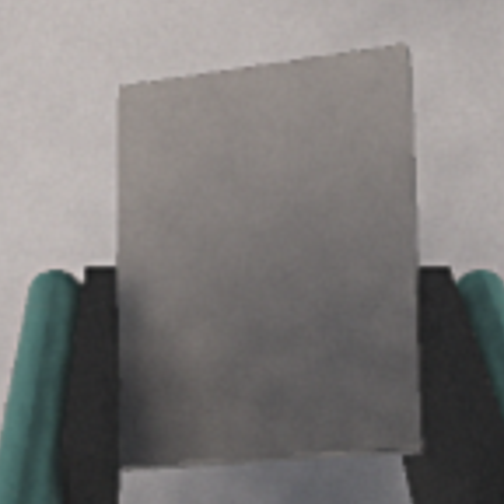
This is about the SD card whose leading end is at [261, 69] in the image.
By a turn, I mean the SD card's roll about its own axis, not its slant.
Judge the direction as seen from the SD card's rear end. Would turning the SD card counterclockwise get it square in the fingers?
no
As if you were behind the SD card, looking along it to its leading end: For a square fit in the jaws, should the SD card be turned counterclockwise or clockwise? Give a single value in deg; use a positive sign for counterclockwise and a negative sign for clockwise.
-20
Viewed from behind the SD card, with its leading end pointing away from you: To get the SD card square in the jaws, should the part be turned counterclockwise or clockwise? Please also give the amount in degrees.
clockwise, 20°
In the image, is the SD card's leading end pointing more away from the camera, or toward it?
away
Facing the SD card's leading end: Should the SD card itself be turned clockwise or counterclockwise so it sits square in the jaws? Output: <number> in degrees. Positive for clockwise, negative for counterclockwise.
-20
